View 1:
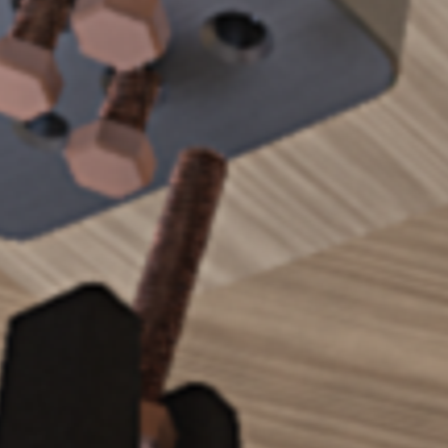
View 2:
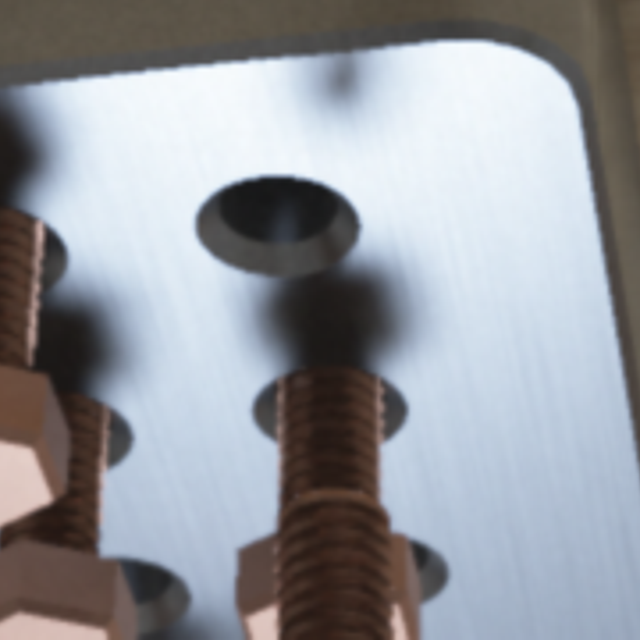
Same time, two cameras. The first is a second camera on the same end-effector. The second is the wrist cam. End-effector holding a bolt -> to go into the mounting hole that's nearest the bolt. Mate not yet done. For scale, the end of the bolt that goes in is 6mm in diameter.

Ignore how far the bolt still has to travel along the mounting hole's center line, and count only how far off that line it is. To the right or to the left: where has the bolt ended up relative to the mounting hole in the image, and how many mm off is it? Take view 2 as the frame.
To the right, 3 mm
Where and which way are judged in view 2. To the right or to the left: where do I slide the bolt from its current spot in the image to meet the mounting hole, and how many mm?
To the left, 3 mm
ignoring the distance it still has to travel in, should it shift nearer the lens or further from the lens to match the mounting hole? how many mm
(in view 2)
nearer the lens, 3 mm
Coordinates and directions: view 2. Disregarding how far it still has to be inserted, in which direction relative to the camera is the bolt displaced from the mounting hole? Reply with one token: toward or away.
away
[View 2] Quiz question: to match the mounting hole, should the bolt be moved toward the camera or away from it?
Toward it
